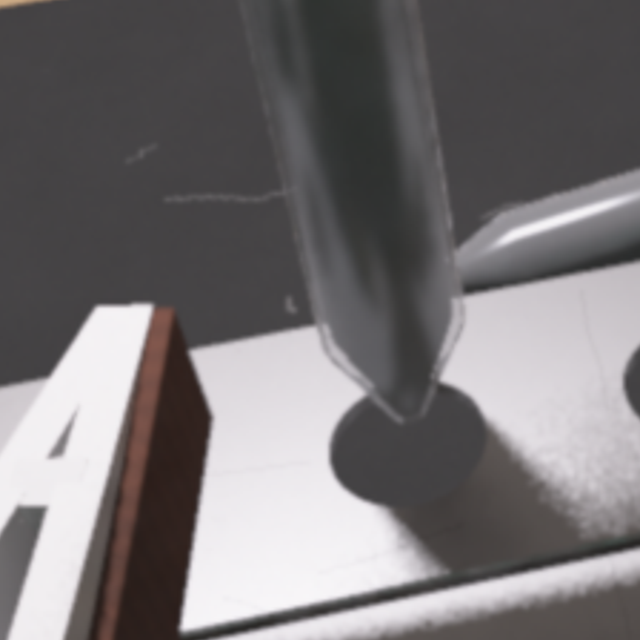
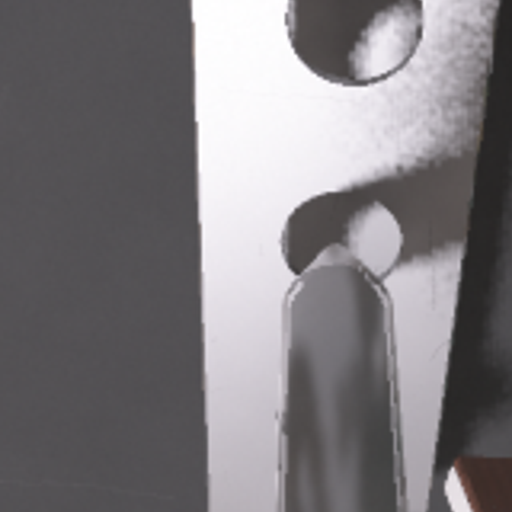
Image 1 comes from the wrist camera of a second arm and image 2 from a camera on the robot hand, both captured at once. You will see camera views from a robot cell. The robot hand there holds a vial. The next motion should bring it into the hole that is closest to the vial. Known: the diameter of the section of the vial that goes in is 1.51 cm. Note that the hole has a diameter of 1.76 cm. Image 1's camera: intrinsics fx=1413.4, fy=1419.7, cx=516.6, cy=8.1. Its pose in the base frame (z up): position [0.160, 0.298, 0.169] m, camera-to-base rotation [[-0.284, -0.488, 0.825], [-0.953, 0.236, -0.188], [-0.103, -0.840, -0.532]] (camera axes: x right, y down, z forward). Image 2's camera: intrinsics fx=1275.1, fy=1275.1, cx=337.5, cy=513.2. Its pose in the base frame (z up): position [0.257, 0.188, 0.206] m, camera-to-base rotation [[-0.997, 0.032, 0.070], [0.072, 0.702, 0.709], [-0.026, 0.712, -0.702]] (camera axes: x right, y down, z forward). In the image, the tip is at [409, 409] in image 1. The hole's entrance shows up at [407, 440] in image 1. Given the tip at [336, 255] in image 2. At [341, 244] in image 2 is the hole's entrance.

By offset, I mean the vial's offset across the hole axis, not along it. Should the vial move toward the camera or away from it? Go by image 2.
away
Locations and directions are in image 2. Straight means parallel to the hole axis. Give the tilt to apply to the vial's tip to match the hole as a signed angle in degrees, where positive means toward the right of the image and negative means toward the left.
+2.2°
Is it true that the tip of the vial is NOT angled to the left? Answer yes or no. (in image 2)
no
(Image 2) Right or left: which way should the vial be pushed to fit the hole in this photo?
It should be pushed to the right.
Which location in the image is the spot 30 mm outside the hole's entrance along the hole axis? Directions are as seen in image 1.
[363, 232]
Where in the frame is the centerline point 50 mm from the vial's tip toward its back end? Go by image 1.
[335, 33]
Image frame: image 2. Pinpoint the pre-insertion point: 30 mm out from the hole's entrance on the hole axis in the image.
[335, 376]
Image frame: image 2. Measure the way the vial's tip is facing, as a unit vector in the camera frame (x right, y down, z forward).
[-0.01, -0.71, 0.71]
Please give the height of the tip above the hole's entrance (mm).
3.9 mm
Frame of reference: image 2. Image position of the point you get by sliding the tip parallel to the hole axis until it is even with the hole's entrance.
[337, 239]
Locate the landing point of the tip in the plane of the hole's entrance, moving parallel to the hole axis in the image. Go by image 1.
[414, 434]
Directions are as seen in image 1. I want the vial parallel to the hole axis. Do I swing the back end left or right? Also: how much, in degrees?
Left, 0.5 degrees
